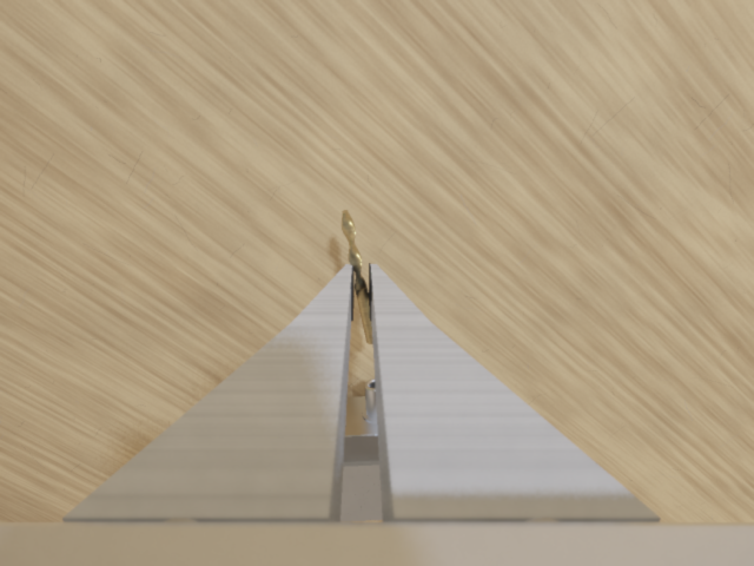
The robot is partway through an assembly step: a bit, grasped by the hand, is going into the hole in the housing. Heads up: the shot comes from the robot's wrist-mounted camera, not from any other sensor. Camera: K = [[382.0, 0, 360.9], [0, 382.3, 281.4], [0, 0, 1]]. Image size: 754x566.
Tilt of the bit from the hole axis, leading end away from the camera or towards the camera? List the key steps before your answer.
Leading end at (372, 341)
50 mm back along its center line: (348, 229)
If it were straight, that would be at (366, 225)
The difference has a component of 1.6 px towards the camera
At about 0.59 px/mm, that's 1.6 / 0.59 = 2.7 mm
Its back end leans asin(2.7 / 50) = 3° that way, so its leading end points away from the camera
So: away

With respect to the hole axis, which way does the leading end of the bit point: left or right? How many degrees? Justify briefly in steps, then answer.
Leading end at (372, 341)
50 mm back along its center line: (348, 229)
If it were straight, that would be at (366, 225)
The difference has a component of 17.6 px left
At about 2.66 px/mm, that's 17.6 / 2.66 = 6.6 mm
Its back end leans asin(6.6 / 50) = 8° that way, so its leading end points right
So: right, 8°
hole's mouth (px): (374, 384)
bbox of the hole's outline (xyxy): [368, 380, 380, 387]
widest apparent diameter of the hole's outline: 12 px
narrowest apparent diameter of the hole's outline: 7 px
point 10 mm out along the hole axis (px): (373, 364)
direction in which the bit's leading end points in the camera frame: [0.19, 0.90, 0.40]
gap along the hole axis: 21.8 mm
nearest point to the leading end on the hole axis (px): (372, 341)
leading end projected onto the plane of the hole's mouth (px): (374, 384)
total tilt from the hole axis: 8°
